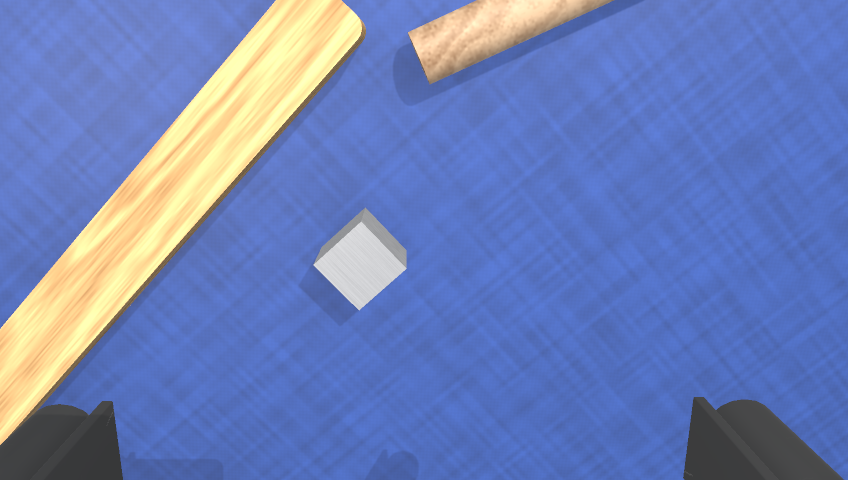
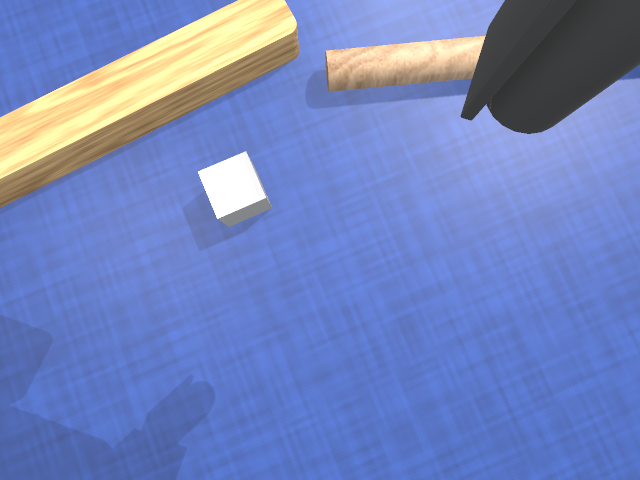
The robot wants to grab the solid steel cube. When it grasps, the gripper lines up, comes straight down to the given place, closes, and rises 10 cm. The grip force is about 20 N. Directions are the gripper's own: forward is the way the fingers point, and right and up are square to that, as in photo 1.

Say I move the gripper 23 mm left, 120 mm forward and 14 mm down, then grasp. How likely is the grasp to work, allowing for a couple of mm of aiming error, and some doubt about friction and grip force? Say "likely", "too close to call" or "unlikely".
too close to call
